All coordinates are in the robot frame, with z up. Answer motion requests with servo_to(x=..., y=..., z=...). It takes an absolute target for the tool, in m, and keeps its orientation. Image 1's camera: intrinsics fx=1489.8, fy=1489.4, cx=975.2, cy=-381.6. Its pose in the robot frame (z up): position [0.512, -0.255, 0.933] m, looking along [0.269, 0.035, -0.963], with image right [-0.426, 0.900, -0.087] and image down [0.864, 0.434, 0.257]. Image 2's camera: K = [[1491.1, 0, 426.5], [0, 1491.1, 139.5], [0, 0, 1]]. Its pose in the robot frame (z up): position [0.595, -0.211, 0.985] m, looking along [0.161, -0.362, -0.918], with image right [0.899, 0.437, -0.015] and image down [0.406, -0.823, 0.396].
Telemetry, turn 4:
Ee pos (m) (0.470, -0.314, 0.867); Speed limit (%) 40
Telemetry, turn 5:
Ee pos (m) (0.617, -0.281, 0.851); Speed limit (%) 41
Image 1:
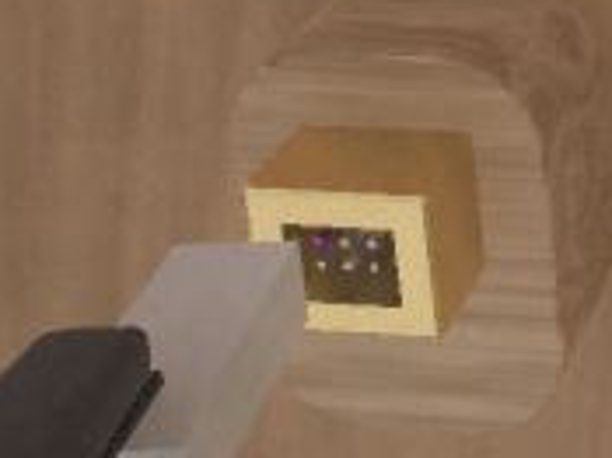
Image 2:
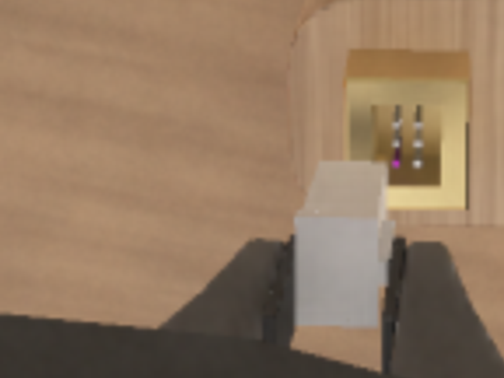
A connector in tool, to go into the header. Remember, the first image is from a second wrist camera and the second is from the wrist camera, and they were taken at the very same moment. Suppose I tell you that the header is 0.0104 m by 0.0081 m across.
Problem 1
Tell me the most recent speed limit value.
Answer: 41%

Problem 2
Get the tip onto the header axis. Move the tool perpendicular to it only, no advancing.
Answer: servo_to(x=0.621, y=-0.276, z=0.851)
